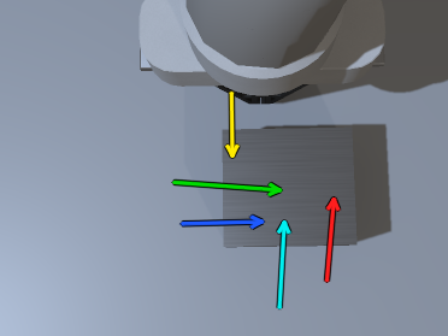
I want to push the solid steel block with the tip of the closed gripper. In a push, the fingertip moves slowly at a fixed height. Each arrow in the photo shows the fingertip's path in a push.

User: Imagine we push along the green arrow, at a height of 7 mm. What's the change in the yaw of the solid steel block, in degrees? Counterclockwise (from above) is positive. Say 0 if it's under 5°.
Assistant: 0
